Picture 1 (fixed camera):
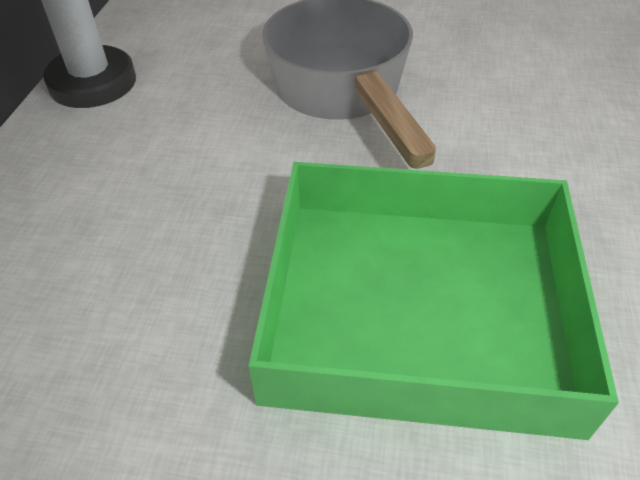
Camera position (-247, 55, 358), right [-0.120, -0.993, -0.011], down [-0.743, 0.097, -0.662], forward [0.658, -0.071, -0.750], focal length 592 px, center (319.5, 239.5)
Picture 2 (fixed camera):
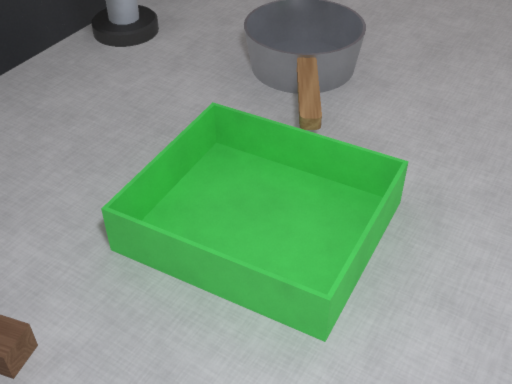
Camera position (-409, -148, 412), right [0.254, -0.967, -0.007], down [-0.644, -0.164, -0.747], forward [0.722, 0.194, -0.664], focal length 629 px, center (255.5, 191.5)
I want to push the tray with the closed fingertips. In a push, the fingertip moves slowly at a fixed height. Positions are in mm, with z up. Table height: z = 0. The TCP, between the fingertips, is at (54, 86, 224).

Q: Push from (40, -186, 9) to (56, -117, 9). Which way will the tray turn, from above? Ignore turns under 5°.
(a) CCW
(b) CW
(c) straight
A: a

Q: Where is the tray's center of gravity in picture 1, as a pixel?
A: (421, 292)
